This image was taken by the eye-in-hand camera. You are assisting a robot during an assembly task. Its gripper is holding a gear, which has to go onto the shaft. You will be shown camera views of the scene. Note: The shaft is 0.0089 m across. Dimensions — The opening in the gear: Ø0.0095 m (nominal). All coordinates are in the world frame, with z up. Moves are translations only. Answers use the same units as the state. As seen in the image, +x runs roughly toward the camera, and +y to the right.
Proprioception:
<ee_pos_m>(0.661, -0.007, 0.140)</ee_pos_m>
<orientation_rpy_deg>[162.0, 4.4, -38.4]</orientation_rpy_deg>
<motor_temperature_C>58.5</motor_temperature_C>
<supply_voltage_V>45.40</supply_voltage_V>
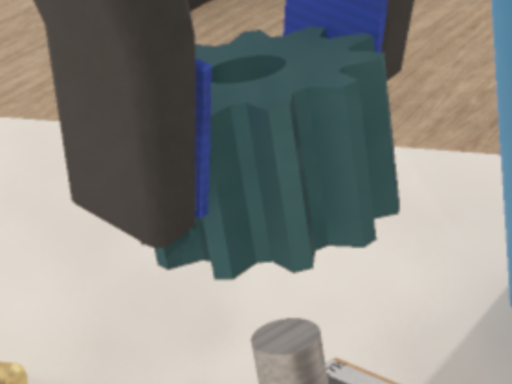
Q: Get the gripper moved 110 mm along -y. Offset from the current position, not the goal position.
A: (0.000, -0.110, 0.000)
